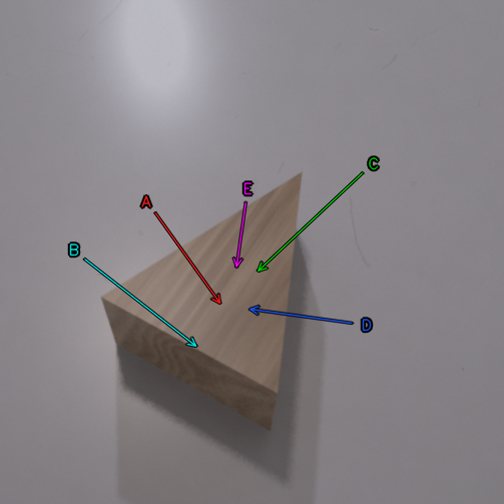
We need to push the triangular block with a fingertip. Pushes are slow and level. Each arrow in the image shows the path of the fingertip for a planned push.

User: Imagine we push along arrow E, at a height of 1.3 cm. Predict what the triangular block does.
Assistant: It slides, and turns clockwise by about 20° (seen from above).
